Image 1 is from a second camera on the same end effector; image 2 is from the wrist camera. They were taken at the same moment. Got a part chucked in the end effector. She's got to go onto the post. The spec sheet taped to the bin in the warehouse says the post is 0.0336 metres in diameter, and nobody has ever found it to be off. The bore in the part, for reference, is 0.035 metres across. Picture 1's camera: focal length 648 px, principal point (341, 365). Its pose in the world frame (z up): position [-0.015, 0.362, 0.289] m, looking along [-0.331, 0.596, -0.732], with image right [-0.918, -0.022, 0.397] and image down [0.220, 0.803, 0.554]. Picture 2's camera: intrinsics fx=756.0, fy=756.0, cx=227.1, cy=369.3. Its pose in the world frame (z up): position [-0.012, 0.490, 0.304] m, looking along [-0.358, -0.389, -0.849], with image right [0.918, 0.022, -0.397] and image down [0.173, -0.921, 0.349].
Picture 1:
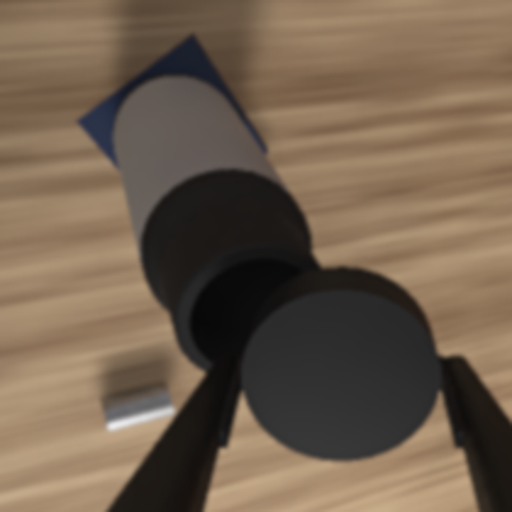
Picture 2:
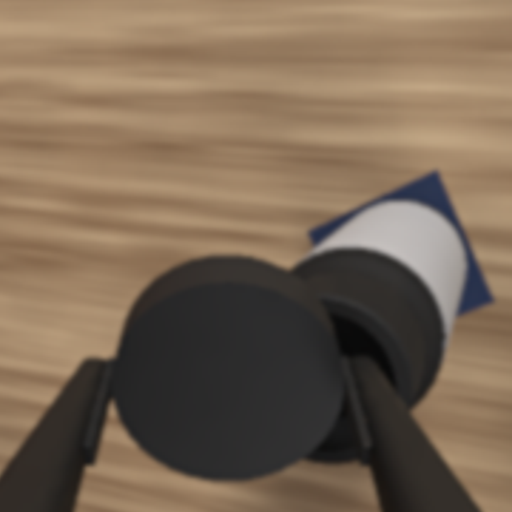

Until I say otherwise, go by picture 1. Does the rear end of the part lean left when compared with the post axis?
yes
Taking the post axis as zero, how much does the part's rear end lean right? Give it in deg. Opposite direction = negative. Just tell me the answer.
-15
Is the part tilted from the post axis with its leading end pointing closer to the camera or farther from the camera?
farther
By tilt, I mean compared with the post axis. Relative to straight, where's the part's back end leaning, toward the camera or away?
It's leaning toward the camera.
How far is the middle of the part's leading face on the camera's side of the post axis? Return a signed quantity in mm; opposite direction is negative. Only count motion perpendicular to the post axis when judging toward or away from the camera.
-11.2
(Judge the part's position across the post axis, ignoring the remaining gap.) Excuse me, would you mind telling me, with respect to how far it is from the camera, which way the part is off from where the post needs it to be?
Too far from the camera
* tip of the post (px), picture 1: (257, 318)
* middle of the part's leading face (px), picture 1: (341, 352)
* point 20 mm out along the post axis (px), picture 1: (283, 378)
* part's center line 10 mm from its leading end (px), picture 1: (341, 377)
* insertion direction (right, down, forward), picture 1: [-0.33, -0.60, 0.73]
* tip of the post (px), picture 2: (320, 383)
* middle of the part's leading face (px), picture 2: (227, 355)
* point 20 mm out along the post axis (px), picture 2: (292, 426)
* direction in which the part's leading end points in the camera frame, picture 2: [0.00, -0.50, 0.87]
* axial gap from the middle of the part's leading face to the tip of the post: 8.4 mm
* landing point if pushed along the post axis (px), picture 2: (242, 341)
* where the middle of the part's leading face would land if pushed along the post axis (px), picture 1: (328, 329)
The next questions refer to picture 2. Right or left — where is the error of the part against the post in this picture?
Left
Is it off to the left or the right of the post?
left
